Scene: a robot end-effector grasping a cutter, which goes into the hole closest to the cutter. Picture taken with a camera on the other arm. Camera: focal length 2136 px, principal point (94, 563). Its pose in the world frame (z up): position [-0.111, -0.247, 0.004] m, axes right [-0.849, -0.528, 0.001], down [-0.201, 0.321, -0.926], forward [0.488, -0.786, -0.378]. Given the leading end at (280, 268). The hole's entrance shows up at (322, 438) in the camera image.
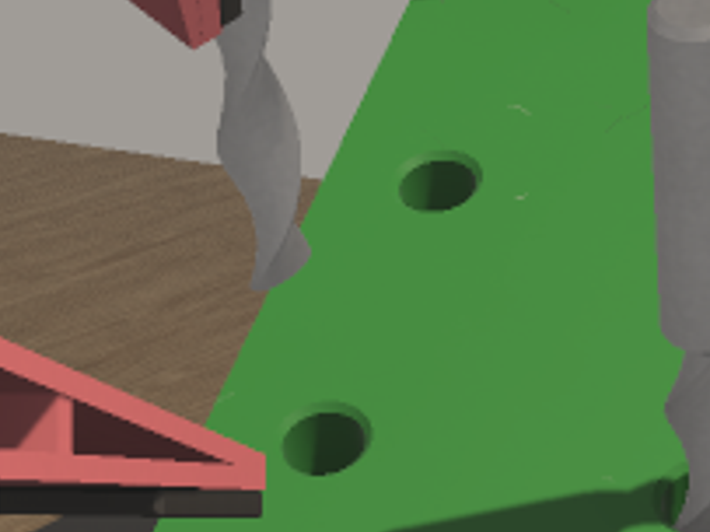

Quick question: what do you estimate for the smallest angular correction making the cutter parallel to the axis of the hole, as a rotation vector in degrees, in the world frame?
[-2, 1, 0]
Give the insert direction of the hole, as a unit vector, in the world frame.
[0.05, -0.52, -0.86]
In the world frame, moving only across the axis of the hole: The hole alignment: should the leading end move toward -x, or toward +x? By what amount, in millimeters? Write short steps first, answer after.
Move to the right ≈ 0.2 mm, along [-0.83, -0.49, 0.25]
Move away from the viewer ≈ 0.6 mm, along [0.55, -0.70, 0.45]
x: 0.2 × -0.83 + 0.6 × 0.55 = 0.2 mm
=> +x, 0.2 mm
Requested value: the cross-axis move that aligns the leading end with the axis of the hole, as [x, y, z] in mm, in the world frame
[0.2, -0.6, 0.3]
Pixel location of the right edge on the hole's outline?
(363, 428)
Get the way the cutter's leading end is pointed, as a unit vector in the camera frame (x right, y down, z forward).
[0.20, 0.64, 0.74]
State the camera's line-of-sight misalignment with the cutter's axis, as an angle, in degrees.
48°
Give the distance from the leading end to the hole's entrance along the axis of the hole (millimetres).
20.7 mm
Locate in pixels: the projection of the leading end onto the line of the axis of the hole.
(282, 262)
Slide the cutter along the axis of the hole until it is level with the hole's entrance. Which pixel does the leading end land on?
(320, 444)
